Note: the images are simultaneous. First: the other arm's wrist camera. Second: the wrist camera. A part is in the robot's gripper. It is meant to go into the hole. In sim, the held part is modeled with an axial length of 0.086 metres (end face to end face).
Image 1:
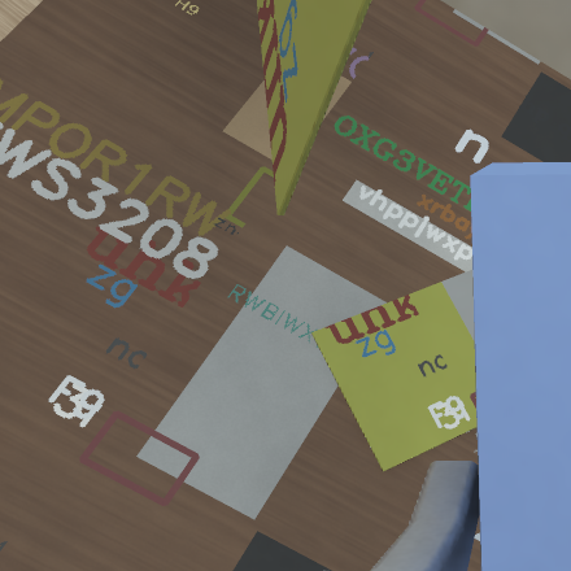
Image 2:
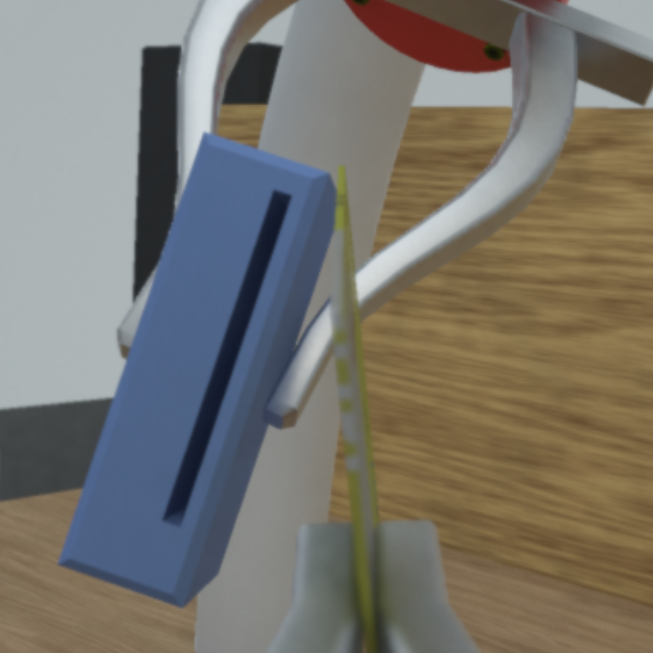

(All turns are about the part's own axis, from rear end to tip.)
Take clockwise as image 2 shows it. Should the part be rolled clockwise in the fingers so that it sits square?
yes

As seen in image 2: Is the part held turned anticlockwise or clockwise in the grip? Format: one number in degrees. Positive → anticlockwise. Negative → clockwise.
4

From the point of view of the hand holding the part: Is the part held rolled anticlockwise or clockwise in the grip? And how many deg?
anticlockwise, 4°

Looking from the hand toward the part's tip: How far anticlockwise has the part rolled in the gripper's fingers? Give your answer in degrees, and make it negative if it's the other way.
4
